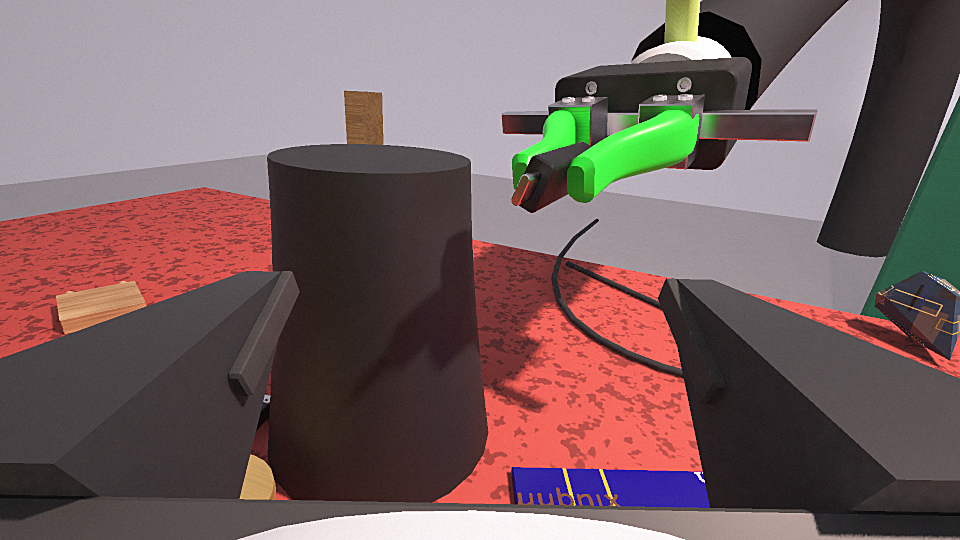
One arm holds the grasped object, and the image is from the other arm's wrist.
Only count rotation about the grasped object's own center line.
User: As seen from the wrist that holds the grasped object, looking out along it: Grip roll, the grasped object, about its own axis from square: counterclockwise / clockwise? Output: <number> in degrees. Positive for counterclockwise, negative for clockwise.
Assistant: 25
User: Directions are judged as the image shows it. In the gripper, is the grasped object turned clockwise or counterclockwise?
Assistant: Clockwise
